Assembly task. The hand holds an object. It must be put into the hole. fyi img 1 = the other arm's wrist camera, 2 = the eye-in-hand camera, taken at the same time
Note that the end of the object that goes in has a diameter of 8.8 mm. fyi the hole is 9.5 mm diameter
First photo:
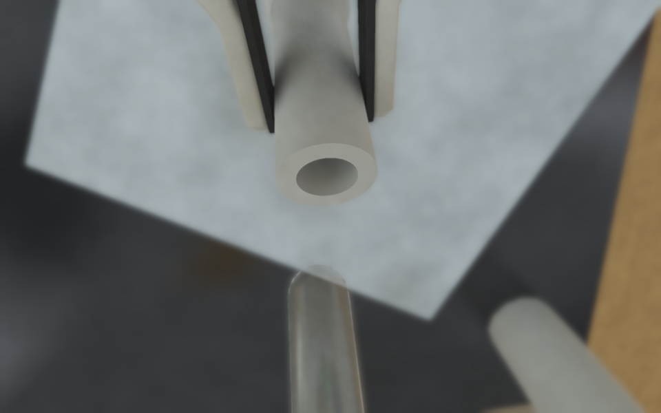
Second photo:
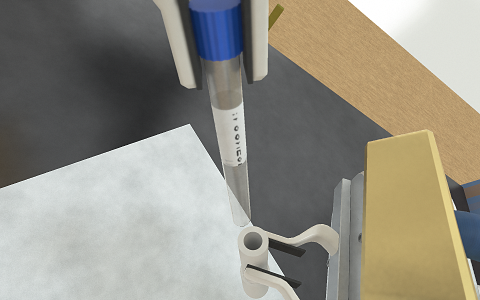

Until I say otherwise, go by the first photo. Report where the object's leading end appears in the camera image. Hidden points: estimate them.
(316, 267)
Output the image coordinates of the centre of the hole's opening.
(327, 178)
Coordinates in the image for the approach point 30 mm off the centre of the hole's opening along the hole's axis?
(352, 399)
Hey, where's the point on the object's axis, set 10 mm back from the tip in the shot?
(321, 336)
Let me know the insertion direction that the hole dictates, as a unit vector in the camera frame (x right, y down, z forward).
[-0.10, -0.84, 0.53]
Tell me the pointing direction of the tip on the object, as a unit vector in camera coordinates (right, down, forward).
[-0.10, -0.84, 0.53]
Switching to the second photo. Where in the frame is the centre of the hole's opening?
(252, 240)
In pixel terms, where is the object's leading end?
(241, 221)
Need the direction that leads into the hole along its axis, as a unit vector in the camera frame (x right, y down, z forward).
[0.06, 0.67, 0.74]
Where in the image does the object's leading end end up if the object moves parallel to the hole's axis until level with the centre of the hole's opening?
(243, 232)
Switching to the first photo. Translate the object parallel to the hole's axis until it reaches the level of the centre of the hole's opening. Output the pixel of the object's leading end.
(310, 201)
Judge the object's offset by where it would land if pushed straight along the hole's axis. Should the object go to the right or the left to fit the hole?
It should go to the right.
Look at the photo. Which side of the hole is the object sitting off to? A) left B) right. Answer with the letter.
A
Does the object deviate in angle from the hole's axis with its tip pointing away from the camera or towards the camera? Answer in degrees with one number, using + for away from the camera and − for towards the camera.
0
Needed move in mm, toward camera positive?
6.0 mm
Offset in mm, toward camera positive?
-6.0 mm
